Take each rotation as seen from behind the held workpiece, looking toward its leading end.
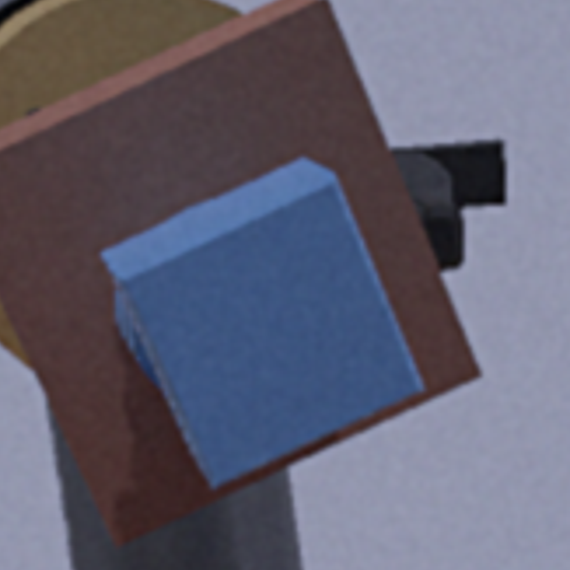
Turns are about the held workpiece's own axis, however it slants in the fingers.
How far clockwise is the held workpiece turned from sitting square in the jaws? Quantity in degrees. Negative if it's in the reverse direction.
20
